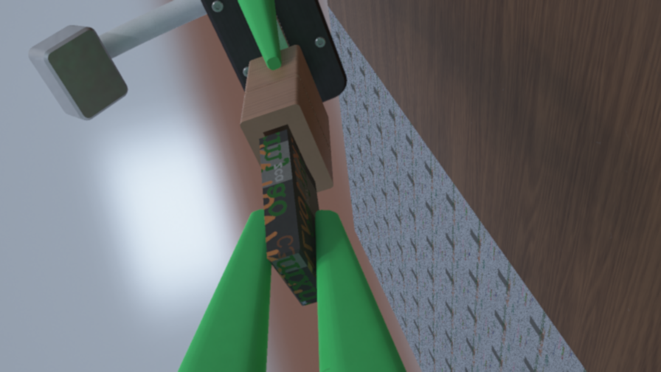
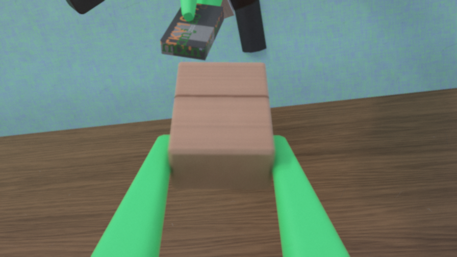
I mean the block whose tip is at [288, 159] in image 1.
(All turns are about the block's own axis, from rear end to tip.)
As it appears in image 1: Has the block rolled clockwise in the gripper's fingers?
no
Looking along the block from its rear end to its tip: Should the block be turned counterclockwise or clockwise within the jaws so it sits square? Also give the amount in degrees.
21 degrees clockwise
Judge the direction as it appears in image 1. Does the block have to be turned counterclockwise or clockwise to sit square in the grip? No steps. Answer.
clockwise
